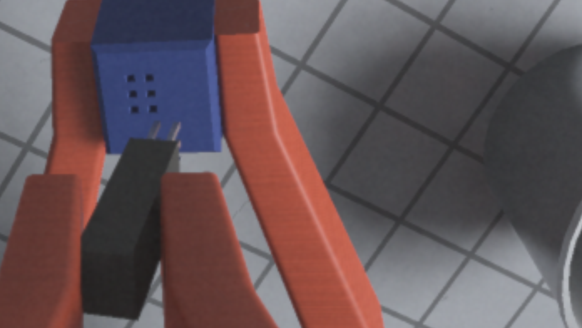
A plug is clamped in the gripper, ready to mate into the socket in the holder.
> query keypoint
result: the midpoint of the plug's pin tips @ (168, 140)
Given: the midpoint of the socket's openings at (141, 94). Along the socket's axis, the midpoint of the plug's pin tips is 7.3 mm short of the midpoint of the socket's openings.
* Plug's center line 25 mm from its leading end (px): (117, 259)
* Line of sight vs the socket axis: 34°
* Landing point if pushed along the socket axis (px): (171, 109)

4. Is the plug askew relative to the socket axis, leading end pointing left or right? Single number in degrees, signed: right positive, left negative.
10

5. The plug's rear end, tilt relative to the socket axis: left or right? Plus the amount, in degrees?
Left, 10°

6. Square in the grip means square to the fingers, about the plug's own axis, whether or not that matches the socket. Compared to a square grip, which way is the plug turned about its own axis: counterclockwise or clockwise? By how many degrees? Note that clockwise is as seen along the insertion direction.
Counterclockwise, 3°

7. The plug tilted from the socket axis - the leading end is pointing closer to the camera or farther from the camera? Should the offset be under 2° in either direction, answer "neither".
Farther

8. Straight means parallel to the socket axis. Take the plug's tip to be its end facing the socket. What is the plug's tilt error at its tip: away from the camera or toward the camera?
The tip is off by 4° away from the camera.

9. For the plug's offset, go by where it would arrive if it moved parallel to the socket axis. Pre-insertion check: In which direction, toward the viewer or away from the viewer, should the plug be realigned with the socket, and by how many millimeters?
Toward the viewer, 1.7 mm

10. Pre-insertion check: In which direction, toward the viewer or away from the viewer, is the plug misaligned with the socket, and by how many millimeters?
Away from the viewer, 1.7 mm

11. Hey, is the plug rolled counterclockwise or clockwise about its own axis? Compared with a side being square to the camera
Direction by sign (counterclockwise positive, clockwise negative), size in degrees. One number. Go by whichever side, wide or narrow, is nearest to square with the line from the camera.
23
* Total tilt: 10°
